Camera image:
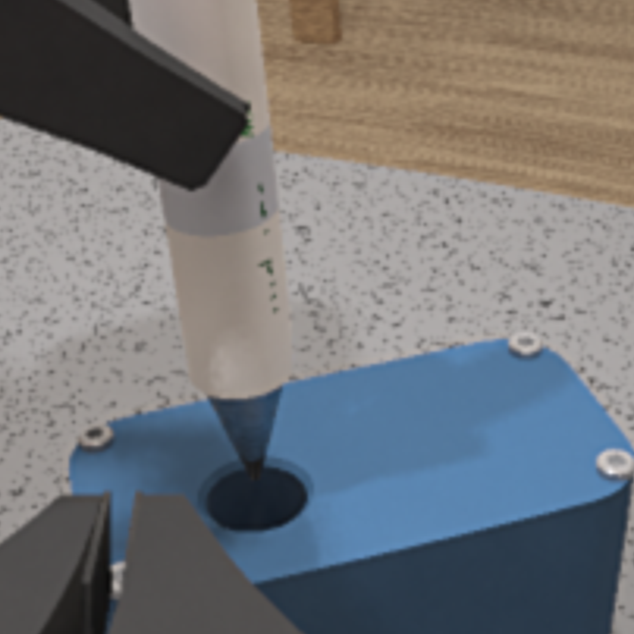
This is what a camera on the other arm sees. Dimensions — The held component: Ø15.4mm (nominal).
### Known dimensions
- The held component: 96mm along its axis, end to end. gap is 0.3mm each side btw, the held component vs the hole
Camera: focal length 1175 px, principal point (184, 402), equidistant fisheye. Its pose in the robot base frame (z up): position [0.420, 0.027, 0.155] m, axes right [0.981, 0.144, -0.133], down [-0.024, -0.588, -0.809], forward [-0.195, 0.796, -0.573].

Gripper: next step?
It's lined up and straight, so slide it straight in.

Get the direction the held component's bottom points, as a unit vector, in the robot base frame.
[0.00, -0.01, -1.00]

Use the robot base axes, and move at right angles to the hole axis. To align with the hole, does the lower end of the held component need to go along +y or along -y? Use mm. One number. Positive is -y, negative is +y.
0

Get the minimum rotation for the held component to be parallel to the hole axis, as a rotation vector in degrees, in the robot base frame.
[1, 0, 0]
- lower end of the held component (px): (255, 477)
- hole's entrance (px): (255, 493)
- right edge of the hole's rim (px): (306, 486)
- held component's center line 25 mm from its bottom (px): (238, 339)
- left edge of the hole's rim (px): (204, 499)
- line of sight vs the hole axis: 50 degrees
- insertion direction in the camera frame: [0.13, 0.81, 0.57]
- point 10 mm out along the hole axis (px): (249, 442)
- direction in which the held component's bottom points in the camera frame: [0.13, 0.81, 0.56]

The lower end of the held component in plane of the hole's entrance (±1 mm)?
no
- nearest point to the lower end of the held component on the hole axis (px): (253, 477)
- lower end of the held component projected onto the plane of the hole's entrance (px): (257, 492)
